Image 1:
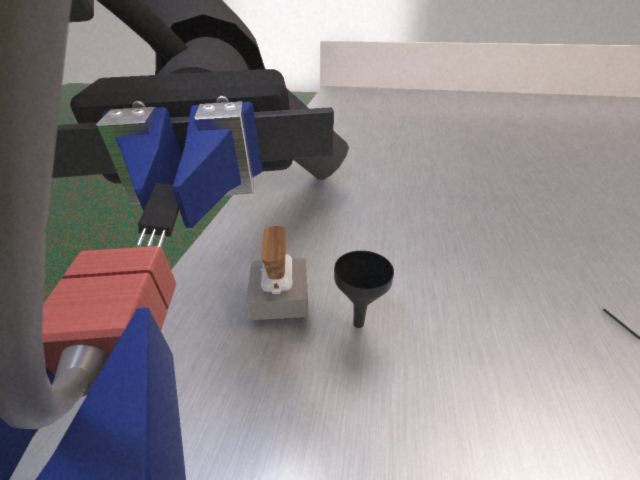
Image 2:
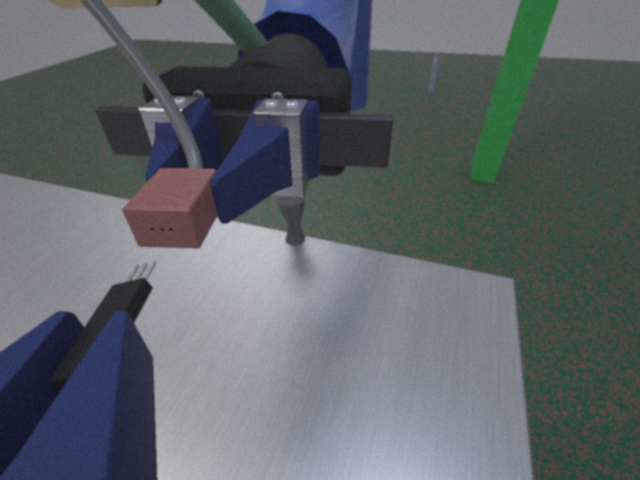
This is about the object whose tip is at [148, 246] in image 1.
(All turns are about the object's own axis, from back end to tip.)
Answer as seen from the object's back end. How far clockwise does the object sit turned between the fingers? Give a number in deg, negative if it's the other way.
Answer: -16
